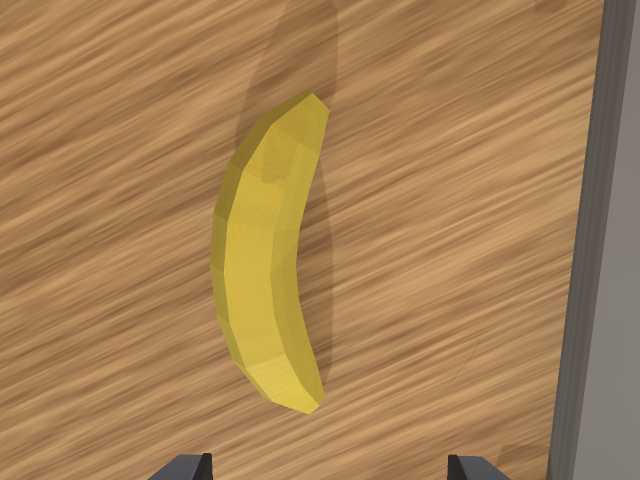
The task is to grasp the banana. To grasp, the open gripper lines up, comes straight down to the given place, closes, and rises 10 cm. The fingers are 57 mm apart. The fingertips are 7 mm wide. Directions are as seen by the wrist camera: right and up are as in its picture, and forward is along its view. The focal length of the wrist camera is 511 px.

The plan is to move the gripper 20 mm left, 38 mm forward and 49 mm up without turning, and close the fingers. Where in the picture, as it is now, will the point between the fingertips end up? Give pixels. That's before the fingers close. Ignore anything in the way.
[264, 258]

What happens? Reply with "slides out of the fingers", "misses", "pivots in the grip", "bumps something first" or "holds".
holds

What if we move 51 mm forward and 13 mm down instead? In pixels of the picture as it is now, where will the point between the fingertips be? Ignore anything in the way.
[326, 439]

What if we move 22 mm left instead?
[238, 466]

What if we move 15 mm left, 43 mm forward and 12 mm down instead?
[282, 443]

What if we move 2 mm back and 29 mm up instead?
[329, 346]

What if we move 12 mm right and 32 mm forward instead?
[368, 420]

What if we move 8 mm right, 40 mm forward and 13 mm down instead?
[353, 449]

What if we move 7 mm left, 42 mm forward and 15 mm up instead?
[307, 361]
